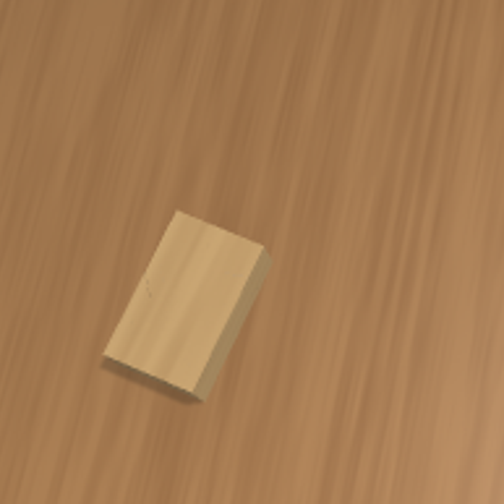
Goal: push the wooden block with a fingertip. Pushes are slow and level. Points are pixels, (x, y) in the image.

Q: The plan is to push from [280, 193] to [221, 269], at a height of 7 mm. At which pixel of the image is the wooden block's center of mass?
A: [190, 306]

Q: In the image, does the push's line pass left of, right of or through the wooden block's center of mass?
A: Through it

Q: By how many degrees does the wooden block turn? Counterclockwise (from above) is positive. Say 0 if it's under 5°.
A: 0
